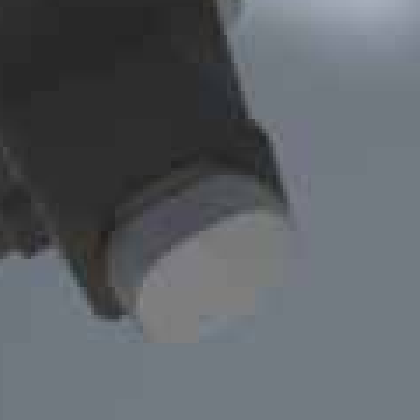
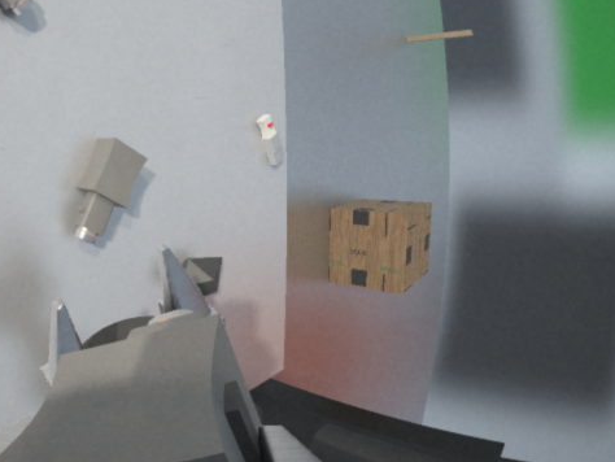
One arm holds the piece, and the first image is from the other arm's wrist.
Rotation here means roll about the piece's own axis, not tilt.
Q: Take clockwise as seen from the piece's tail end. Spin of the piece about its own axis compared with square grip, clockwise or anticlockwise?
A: Anticlockwise
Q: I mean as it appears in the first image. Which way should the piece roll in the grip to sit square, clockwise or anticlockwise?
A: Anticlockwise
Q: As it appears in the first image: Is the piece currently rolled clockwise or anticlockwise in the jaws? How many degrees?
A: Clockwise, 19 degrees
